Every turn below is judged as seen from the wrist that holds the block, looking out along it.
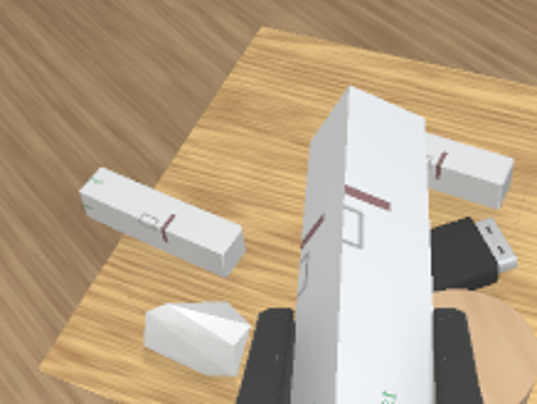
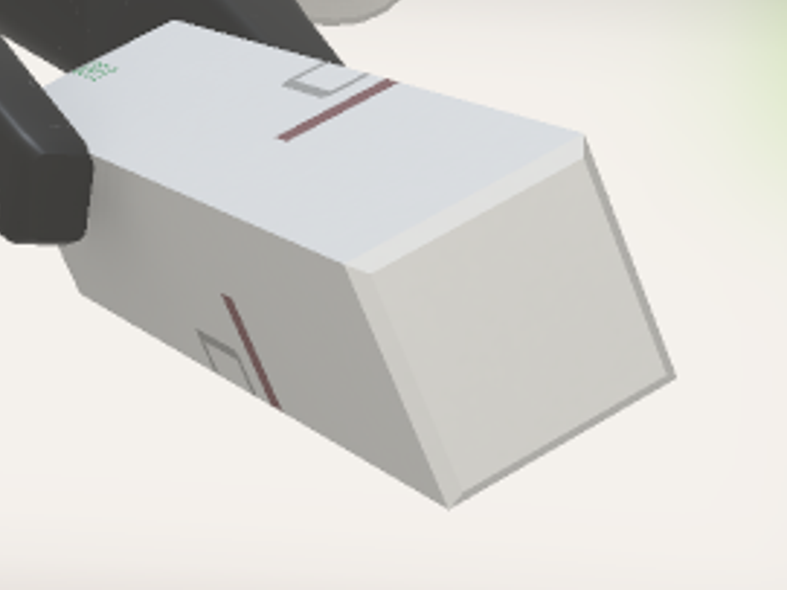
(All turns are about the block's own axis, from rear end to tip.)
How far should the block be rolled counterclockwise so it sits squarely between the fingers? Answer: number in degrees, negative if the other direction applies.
30
